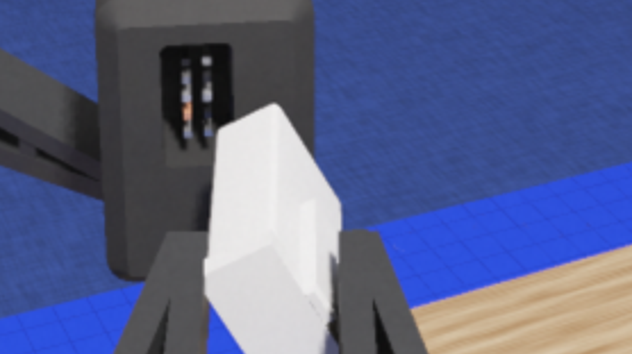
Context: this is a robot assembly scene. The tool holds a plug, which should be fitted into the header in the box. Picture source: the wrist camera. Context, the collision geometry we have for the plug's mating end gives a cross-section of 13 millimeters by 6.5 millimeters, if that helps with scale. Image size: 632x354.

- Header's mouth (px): [197, 105]
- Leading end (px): [279, 168]
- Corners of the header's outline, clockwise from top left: [159, 45], [232, 42], [235, 164], [163, 168]
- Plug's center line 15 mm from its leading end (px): [277, 265]
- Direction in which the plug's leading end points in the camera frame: [-0.01, -0.34, 0.94]
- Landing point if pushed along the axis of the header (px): [274, 131]
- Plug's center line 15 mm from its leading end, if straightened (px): [293, 264]
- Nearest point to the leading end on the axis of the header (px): [200, 142]

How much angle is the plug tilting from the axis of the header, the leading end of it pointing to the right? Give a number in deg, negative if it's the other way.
5.1

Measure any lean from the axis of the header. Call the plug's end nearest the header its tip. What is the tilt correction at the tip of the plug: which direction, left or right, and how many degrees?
Left, 5.1°

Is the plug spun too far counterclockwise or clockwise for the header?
Counterclockwise

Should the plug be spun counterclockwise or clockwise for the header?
Clockwise

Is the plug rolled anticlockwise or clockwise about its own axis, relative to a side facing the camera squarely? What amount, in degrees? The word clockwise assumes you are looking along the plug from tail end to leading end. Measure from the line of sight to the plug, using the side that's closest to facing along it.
29.6° anticlockwise

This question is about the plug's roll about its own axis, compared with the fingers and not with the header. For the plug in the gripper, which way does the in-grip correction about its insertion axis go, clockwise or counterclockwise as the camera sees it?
clockwise

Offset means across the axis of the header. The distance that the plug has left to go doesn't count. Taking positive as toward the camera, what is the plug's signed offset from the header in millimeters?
-4 mm
